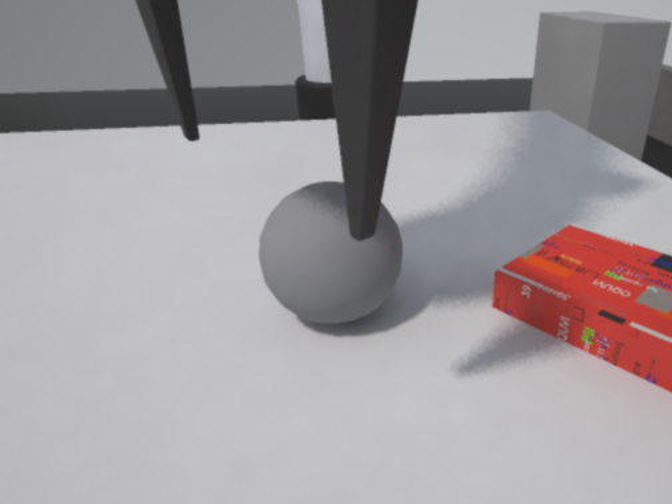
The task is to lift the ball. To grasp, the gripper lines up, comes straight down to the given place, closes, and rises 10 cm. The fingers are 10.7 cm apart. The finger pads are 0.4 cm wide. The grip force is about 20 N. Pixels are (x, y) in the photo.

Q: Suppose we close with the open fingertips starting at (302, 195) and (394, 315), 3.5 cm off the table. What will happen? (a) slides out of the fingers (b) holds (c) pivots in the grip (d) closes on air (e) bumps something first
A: b
